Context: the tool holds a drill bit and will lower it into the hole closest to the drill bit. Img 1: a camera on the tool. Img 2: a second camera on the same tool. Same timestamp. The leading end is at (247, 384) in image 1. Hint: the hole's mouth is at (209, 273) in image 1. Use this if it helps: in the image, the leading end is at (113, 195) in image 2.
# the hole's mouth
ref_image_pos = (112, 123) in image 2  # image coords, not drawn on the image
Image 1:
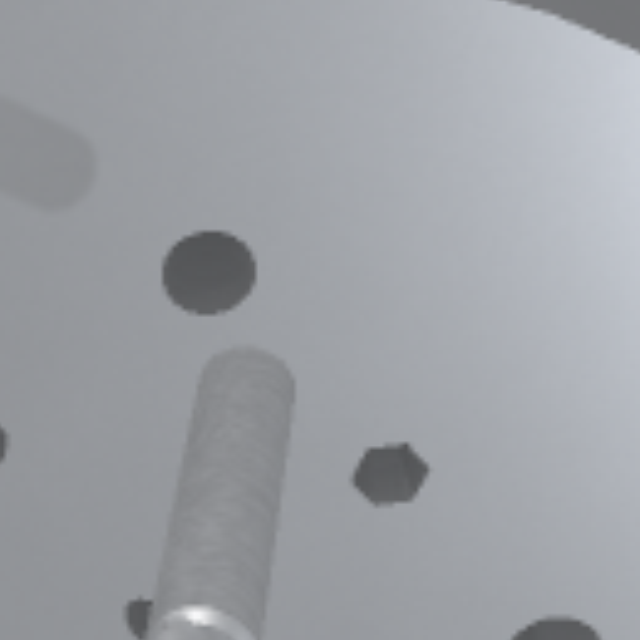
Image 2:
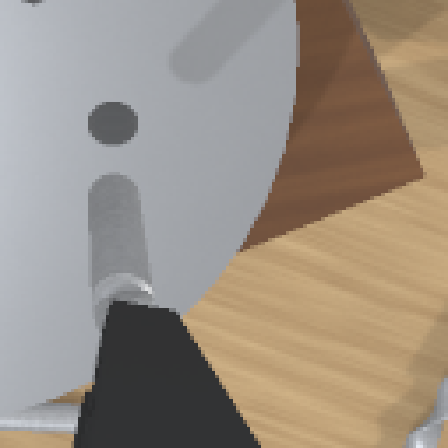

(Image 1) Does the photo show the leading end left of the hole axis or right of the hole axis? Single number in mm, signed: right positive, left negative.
+1.4

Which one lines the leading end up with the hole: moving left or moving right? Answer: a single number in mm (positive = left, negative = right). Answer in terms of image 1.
+1.4

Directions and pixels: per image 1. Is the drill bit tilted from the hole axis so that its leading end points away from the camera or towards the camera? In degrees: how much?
Away, 2.3°

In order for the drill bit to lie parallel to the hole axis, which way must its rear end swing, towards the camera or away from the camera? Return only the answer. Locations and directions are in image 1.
Away

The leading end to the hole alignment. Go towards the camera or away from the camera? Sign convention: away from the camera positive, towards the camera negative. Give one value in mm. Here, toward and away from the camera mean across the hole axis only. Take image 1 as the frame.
+0.4

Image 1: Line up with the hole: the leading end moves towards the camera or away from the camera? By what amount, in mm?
Away, 0.4 mm
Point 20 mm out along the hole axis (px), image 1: (231, 428)
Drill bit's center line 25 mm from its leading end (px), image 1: (207, 618)
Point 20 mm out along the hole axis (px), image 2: (109, 203)
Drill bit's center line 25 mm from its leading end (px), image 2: (121, 286)
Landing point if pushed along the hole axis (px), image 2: (115, 133)
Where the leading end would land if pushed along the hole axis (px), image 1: (228, 264)
